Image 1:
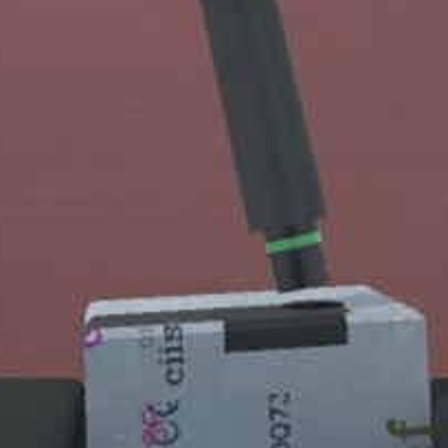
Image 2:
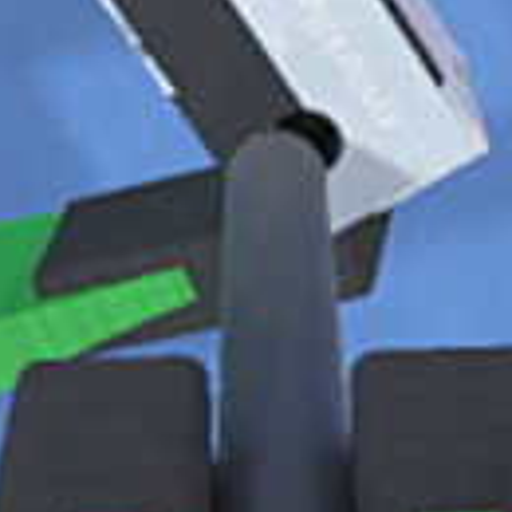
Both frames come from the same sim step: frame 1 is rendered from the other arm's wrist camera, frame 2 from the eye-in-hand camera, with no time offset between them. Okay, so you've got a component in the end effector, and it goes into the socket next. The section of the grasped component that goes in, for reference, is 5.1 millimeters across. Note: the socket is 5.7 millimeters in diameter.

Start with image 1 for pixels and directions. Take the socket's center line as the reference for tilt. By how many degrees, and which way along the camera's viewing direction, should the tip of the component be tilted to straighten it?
3° away from the camera

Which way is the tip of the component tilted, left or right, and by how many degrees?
Right, 10 degrees

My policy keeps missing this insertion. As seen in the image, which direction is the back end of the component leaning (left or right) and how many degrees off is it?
Left, 10 degrees

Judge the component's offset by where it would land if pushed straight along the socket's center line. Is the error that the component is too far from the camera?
No

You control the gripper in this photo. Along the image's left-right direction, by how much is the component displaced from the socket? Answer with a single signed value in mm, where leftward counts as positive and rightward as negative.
+1 mm

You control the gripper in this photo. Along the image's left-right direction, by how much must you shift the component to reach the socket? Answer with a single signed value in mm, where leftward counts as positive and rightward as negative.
-1 mm

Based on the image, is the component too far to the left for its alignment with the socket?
Yes
